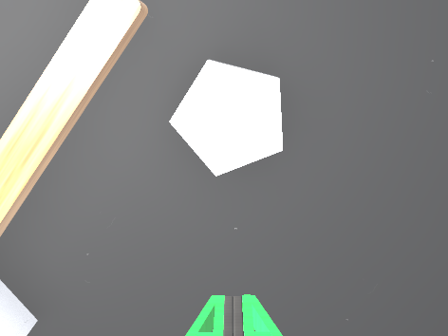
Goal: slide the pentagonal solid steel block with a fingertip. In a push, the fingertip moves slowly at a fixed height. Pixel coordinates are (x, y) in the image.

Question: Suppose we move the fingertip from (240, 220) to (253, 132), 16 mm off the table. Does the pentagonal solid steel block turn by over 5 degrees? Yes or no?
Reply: Yes
